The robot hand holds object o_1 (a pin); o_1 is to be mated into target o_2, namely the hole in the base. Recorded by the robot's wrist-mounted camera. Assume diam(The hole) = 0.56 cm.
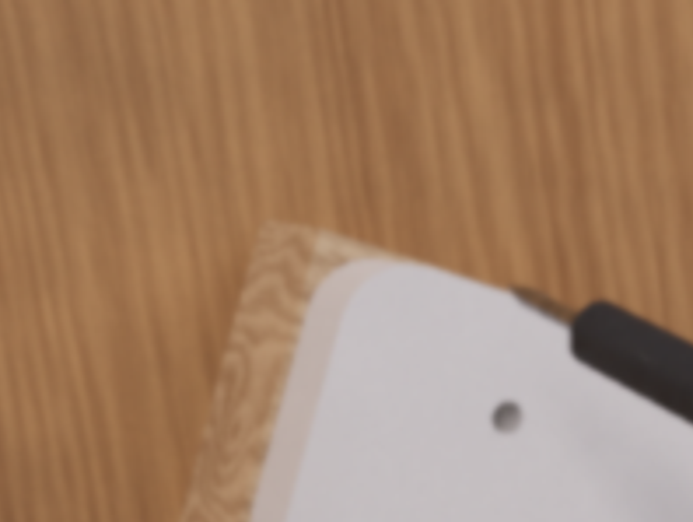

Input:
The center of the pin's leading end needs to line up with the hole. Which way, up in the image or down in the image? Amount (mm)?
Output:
down, 19 mm
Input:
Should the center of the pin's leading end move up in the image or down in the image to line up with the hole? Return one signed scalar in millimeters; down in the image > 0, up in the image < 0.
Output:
19
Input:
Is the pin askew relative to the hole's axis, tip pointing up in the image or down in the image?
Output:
up
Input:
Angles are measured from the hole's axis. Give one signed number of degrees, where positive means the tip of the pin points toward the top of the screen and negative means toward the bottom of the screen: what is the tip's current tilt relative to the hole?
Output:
10
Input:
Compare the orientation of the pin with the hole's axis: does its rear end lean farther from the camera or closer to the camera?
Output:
farther
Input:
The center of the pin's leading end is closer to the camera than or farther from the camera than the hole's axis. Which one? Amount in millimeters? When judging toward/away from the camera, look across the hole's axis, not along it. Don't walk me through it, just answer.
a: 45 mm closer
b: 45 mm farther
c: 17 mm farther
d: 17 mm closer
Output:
d
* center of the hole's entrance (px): (507, 417)
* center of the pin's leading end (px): (508, 287)
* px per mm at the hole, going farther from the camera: 5.6
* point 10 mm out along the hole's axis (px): (537, 428)
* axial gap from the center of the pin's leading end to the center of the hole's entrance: 22 mm
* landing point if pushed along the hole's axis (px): (440, 275)
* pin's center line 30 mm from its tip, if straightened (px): (623, 307)
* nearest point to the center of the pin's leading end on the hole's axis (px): (577, 442)
